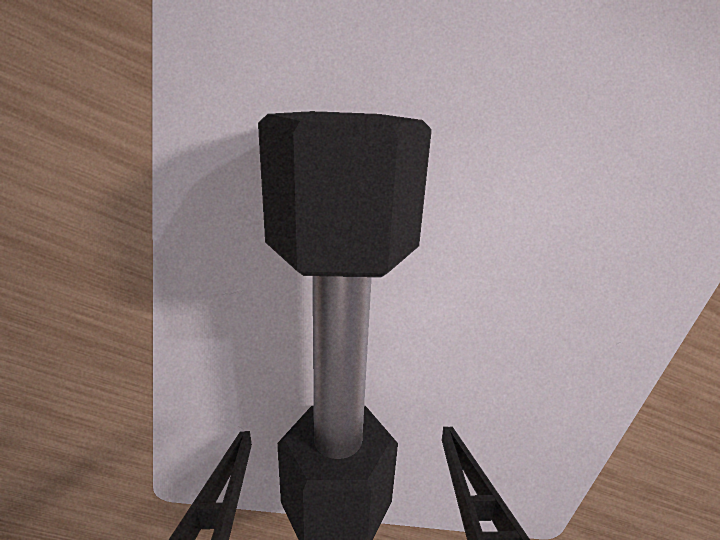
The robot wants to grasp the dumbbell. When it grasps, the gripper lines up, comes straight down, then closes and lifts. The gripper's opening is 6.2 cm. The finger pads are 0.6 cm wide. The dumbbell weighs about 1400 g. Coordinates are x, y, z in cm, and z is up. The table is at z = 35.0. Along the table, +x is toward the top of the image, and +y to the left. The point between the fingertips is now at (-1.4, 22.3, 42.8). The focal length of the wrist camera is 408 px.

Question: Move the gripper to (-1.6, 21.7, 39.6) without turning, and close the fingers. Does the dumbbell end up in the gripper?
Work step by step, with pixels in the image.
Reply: Open fingertips: (284, 378) and (440, 375)
Their height above the table: 4.6 cm
Way in: clear.
Between the pads: nothing. They close 0.8 cm short of it.
Answer: No

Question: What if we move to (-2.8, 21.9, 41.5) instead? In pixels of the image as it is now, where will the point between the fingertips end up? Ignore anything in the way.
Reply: (359, 438)

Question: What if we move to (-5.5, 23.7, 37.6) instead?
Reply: (319, 416)

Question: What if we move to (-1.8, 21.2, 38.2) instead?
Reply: (373, 360)

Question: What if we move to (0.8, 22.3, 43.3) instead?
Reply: (346, 396)

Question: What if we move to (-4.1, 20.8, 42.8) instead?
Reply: (391, 492)

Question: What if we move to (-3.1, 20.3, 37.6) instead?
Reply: (392, 375)

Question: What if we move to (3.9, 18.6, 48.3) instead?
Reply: (591, 459)

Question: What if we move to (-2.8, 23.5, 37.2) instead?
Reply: (320, 365)
